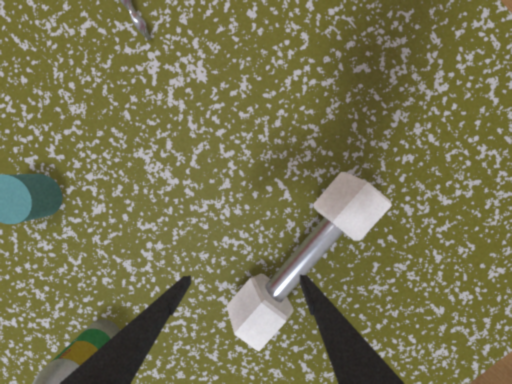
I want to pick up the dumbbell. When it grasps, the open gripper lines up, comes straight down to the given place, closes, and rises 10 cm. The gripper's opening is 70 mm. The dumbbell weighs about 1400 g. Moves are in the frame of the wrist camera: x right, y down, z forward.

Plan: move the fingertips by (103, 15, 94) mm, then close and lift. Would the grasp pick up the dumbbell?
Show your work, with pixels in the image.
Open fingertips: (309, 255) and (372, 255)
Their height above the table: 18 mm
Way in: a finger hits the dumbbell at (311, 262).
Answer: No.

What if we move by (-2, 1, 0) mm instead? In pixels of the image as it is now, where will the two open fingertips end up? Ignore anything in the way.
(189, 280) and (296, 279)

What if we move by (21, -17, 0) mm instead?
(223, 253) and (331, 252)

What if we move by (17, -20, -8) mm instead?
(215, 251) and (330, 250)

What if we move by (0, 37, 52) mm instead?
(209, 295) and (287, 294)
